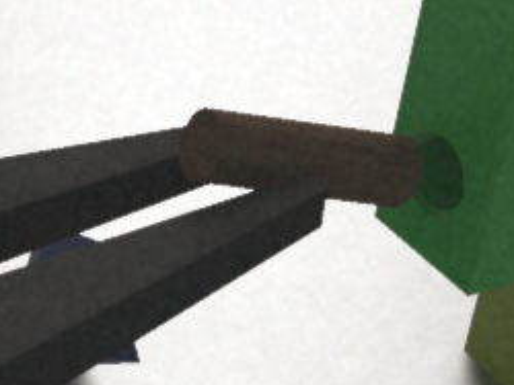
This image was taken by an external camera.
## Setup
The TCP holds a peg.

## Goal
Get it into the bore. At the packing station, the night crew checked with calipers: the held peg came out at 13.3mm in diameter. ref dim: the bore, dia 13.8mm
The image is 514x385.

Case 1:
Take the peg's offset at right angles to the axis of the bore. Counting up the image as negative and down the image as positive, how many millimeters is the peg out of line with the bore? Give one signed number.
-2 mm

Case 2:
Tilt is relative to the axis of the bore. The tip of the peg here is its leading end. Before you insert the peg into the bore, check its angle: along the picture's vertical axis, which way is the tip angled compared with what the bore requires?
Down

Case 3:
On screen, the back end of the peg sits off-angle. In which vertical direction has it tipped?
Up

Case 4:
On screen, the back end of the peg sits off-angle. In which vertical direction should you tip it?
Down

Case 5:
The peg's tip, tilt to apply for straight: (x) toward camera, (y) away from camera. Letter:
x

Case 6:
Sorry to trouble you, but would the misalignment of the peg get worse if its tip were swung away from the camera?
Yes

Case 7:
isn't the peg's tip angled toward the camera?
no

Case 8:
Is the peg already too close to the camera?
No

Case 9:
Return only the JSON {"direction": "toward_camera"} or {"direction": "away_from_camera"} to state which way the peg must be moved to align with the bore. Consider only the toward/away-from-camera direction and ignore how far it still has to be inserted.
{"direction": "toward_camera"}

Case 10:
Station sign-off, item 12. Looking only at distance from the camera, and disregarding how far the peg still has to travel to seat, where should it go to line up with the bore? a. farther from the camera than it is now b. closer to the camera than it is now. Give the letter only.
b
